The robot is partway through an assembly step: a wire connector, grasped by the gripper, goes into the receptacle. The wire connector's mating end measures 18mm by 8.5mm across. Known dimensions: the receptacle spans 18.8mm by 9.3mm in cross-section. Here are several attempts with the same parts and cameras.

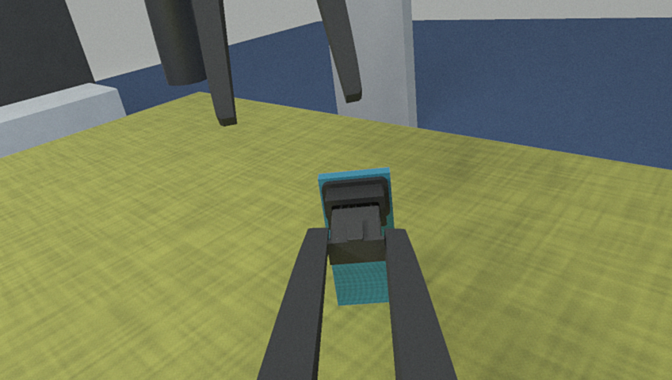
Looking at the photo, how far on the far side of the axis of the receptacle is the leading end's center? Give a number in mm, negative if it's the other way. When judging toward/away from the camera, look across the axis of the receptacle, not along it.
-0.3
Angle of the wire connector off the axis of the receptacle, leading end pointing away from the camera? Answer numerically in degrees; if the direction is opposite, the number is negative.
0
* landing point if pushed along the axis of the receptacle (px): (356,213)

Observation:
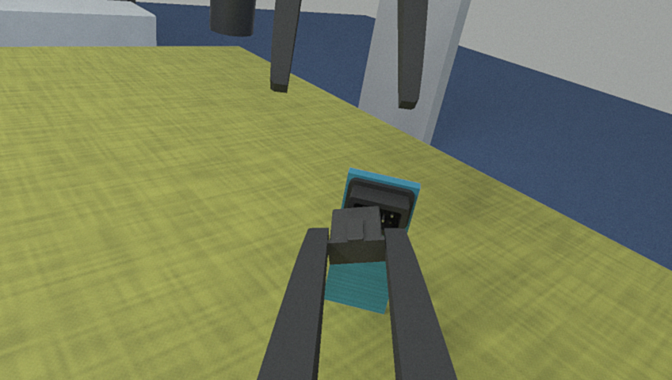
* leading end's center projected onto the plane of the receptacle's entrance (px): (357,215)

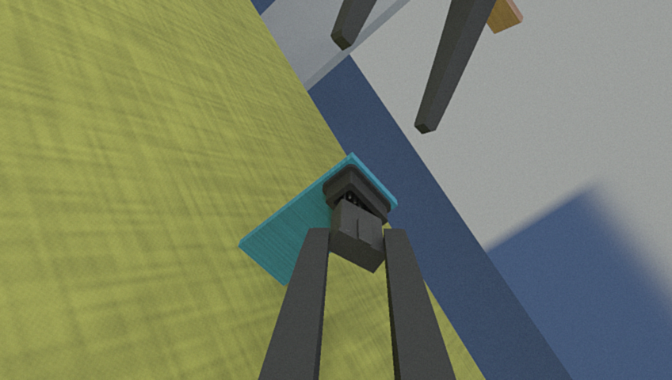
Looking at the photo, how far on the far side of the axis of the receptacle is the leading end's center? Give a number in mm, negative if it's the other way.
-0.3
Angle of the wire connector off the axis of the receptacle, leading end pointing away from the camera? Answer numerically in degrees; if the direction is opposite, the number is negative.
0
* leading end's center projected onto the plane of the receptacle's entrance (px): (356,211)

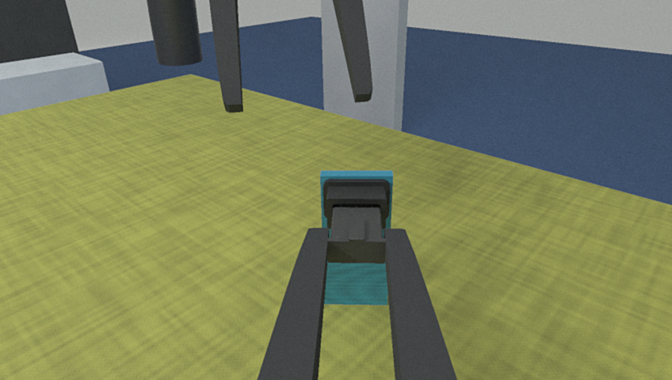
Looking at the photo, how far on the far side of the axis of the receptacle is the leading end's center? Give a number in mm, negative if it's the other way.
0.0
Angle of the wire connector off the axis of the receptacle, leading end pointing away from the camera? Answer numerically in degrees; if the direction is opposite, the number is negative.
0
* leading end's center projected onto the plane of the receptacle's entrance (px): (356,214)

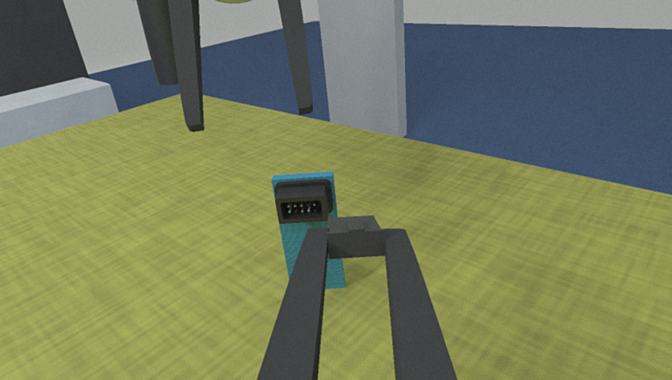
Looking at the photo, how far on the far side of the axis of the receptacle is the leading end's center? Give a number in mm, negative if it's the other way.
-13.6
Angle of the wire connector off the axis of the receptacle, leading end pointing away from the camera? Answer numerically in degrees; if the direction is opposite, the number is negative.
18
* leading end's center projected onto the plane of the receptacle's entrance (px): (352,189)

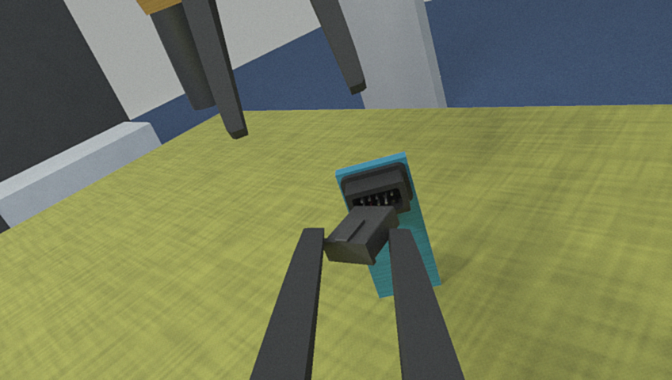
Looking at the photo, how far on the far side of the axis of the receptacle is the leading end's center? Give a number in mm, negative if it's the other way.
2.2
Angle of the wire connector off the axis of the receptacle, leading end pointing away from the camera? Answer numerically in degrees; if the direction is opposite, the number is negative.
-6
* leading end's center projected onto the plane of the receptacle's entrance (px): (376,208)

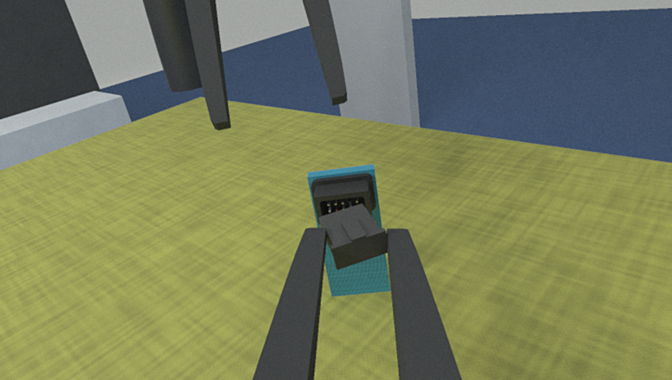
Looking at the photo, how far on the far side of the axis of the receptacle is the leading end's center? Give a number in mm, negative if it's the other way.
-4.0
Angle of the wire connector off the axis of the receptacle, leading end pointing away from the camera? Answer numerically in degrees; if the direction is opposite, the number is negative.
4
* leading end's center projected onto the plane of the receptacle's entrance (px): (343,200)

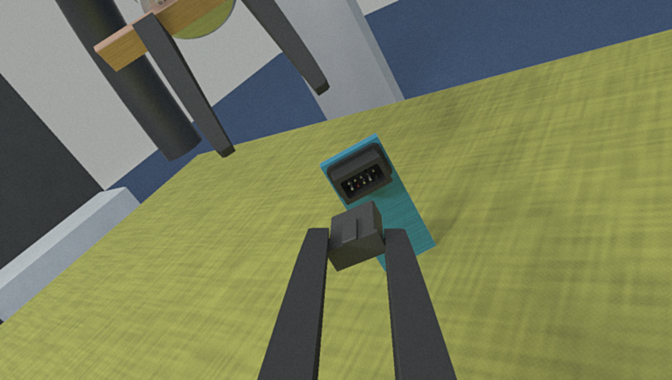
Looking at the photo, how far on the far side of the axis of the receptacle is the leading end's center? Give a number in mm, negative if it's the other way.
1.0
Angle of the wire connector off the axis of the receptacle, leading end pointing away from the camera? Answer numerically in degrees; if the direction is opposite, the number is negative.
0
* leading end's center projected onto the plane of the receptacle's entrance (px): (348,188)
